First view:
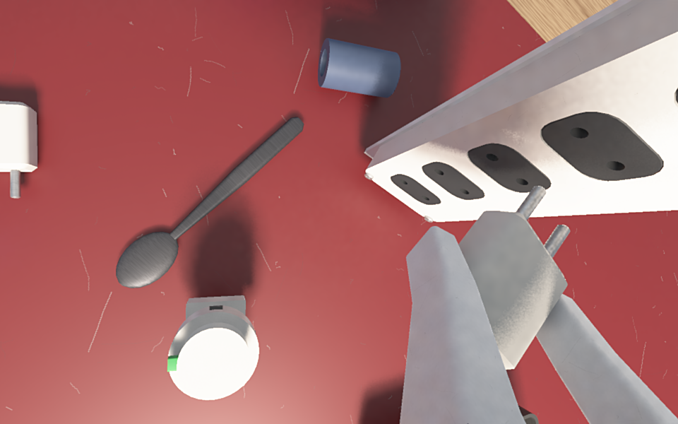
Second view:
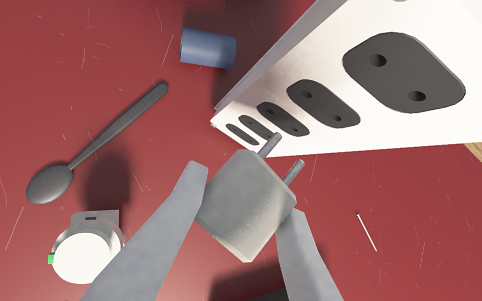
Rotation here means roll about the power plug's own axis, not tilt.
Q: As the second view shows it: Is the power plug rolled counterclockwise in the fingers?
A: no

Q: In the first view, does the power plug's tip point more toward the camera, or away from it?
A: away

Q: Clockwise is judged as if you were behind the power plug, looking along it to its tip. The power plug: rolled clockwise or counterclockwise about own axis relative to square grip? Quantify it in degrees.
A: 10 deg clockwise
